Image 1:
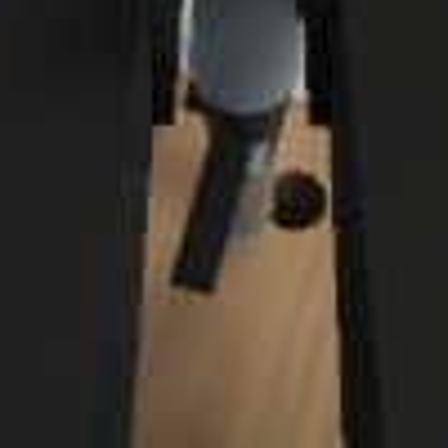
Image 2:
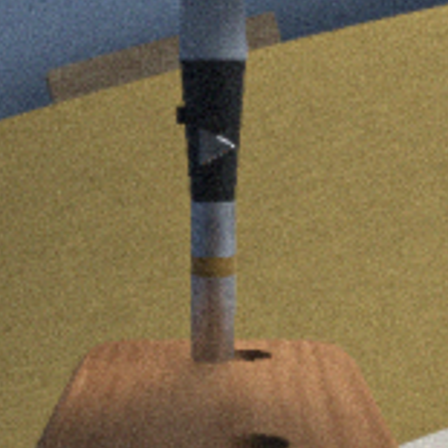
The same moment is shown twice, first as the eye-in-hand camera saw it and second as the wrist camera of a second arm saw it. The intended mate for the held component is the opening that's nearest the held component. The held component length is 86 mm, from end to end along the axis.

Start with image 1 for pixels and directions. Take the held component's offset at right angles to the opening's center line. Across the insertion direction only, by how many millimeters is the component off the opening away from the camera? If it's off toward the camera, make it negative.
-1 mm
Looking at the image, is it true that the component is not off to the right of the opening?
Yes
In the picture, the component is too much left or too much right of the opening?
Too much left
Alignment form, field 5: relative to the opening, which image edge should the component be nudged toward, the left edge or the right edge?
Right edge
